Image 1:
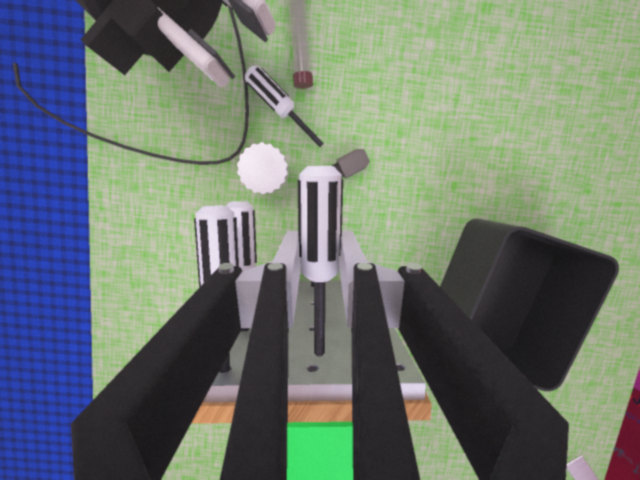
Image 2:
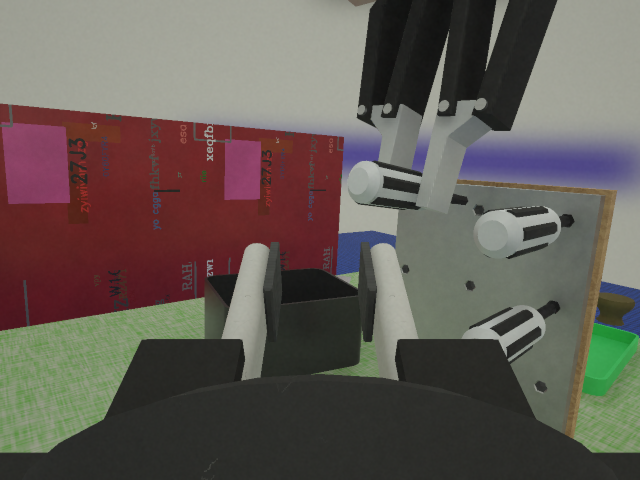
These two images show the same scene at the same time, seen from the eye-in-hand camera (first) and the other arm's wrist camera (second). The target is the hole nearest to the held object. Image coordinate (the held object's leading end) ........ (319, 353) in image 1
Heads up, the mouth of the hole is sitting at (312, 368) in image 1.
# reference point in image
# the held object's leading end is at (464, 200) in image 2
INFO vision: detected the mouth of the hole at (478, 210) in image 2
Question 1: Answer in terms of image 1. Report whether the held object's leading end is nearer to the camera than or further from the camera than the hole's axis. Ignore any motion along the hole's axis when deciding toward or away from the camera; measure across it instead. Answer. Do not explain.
nearer
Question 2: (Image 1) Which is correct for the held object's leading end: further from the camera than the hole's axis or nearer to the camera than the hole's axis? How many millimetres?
4.9 mm nearer
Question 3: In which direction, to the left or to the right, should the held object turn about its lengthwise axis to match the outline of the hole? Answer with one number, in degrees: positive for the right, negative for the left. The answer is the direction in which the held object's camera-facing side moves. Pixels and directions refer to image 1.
0.8
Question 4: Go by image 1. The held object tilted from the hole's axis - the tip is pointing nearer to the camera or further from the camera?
further
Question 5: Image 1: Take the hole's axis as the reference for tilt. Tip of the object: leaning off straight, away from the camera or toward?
Away
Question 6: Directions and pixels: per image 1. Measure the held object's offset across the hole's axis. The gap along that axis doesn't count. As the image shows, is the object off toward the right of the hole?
Yes
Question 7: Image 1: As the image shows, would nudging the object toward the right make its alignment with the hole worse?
Yes
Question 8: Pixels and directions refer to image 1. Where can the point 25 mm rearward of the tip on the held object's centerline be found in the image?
(319, 305)
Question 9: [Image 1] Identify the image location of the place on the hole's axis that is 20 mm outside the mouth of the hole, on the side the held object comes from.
(312, 329)
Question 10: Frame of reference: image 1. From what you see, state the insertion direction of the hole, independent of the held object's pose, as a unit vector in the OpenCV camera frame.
[0.00, 0.99, 0.17]
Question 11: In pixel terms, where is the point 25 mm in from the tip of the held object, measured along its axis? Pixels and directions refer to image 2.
(439, 196)
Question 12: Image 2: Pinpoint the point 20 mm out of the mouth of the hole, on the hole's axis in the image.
(460, 211)
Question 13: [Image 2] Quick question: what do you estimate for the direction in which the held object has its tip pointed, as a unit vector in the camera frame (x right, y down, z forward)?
[0.71, 0.02, 0.70]
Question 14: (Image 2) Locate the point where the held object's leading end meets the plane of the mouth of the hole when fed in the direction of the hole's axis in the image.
(473, 200)
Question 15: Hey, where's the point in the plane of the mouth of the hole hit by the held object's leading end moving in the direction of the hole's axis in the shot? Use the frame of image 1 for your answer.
(319, 374)
